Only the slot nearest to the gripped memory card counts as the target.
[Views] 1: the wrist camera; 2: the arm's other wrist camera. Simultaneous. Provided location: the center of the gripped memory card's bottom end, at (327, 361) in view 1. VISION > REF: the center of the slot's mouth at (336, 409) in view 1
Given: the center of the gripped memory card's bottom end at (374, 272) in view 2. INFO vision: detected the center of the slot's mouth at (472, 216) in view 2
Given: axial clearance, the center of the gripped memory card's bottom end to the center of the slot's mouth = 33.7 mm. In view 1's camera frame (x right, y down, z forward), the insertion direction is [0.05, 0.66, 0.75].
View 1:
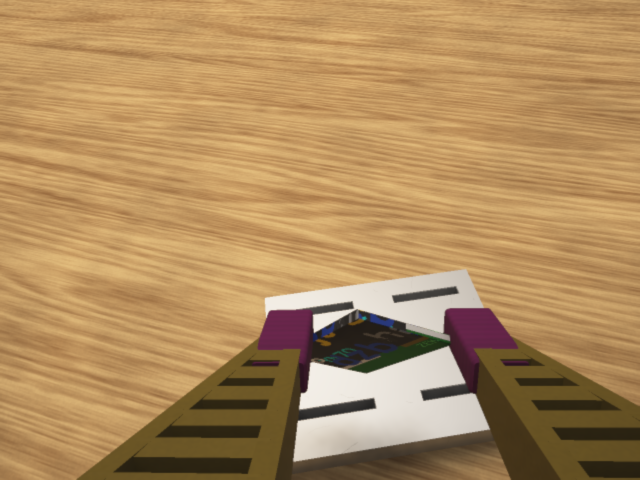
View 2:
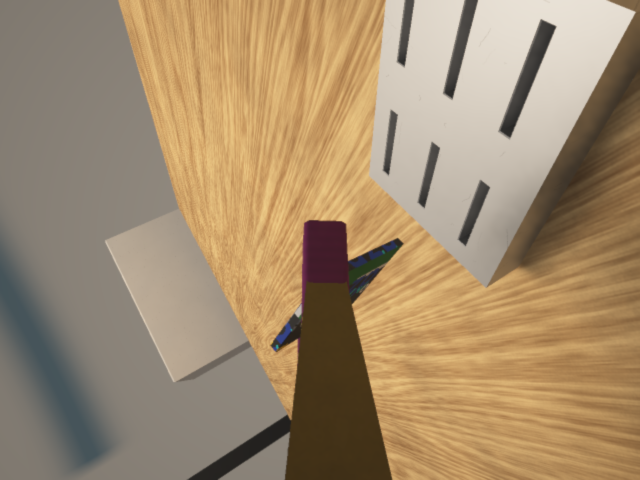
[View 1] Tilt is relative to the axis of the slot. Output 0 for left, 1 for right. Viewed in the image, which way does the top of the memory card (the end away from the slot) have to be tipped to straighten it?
0
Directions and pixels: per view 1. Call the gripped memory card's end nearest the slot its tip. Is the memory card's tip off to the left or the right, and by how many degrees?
The left, 31°
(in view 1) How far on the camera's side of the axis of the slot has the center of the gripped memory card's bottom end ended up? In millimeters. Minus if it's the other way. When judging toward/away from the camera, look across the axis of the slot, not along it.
-0.4
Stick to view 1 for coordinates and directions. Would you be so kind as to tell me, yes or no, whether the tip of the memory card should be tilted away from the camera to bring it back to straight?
No
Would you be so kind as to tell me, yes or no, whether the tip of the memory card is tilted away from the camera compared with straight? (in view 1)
Yes
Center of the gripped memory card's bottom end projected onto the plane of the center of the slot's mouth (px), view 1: (331, 408)
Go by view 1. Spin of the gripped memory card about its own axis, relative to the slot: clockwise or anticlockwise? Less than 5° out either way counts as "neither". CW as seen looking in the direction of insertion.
Clockwise
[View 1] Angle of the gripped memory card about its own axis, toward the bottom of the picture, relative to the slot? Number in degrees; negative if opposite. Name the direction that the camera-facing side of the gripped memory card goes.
-9
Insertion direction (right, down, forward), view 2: [0.84, -0.43, 0.32]
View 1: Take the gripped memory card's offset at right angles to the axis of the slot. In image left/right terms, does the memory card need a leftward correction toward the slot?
No
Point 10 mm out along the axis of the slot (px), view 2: (445, 231)
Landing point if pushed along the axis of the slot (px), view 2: (469, 218)
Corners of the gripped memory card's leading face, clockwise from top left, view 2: (398, 237), (404, 243), (352, 304), (347, 298)
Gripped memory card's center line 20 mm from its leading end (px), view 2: (331, 296)
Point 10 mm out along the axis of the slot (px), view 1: (335, 397)
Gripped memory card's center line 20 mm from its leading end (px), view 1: (372, 342)
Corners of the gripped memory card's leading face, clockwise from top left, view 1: (285, 348), (365, 366), (365, 373), (285, 356)
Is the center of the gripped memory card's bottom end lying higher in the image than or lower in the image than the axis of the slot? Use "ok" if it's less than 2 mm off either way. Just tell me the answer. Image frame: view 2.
ok
